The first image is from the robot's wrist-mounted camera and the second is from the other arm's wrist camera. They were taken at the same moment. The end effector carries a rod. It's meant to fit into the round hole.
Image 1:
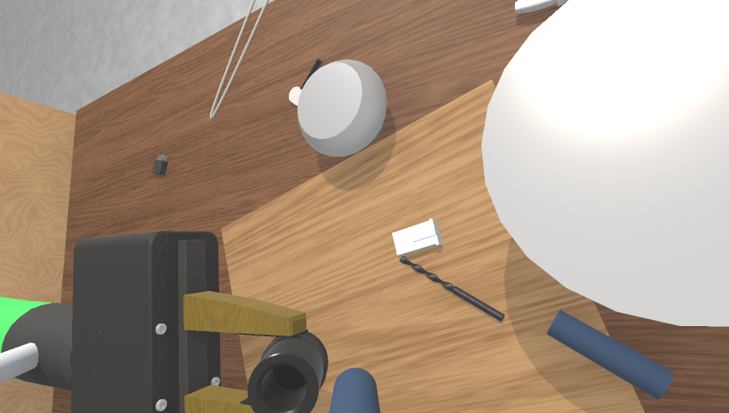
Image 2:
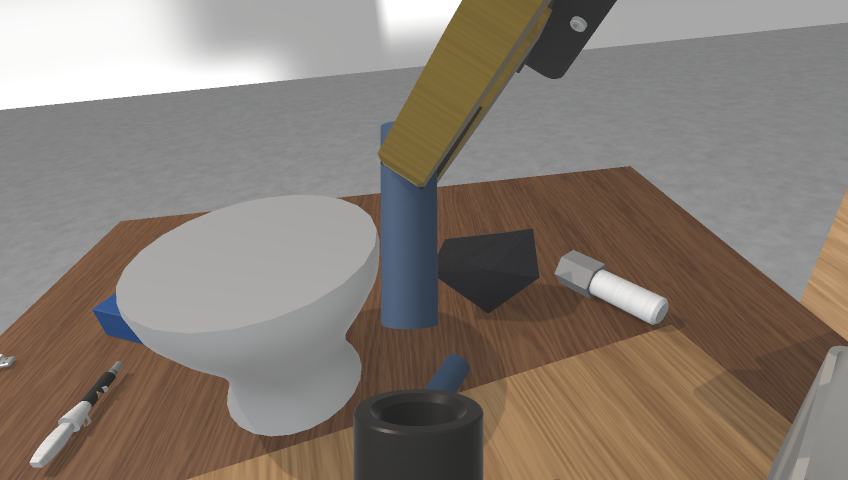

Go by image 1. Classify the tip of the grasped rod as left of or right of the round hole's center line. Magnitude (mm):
Right, 25 mm
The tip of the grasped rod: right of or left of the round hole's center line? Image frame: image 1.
Right
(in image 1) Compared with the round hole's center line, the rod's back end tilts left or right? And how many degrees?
Left, 0.8 deg
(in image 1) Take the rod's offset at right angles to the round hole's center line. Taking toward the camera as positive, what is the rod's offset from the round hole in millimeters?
10 mm
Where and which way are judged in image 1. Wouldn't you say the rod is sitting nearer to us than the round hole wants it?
Yes
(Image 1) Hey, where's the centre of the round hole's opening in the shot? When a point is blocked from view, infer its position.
(283,389)
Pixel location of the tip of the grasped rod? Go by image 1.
(355,390)
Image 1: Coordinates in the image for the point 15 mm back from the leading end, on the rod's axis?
(354,408)
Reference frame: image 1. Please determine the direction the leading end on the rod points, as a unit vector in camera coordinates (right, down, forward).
[-0.02, 0.11, 0.99]
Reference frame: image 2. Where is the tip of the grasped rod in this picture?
(410,323)
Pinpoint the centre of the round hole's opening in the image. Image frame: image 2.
(418,407)
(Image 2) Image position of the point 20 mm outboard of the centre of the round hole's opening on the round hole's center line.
(418,308)
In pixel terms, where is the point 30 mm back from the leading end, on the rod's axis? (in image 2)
(409,208)
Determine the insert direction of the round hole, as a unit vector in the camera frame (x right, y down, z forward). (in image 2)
[0.00, 1.00, -0.02]
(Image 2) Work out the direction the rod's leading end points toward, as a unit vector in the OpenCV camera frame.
[0.01, 1.00, -0.01]
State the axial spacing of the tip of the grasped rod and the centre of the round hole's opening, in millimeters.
13 mm
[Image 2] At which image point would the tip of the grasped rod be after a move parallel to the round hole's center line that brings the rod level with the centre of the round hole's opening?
(410,373)
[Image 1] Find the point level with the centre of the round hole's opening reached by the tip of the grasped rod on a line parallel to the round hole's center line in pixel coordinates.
(354,377)
